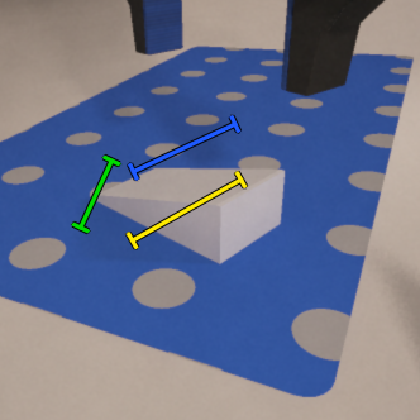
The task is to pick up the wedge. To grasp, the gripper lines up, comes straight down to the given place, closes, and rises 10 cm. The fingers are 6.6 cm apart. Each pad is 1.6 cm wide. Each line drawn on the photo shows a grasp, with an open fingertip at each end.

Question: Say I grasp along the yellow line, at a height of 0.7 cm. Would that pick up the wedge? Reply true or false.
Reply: true
